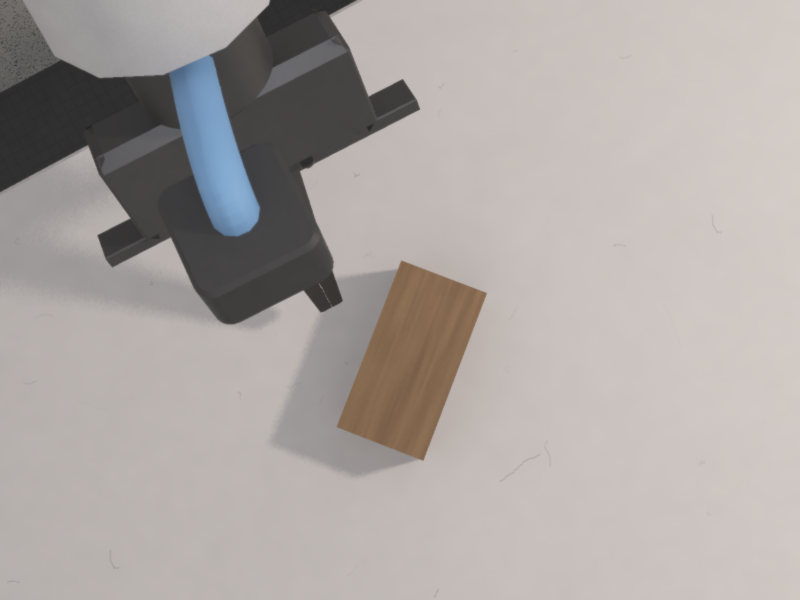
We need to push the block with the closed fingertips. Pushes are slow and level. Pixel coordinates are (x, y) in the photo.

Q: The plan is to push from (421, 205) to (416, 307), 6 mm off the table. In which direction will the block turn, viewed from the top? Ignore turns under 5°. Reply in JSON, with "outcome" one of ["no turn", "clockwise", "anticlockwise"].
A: {"outcome": "no turn"}
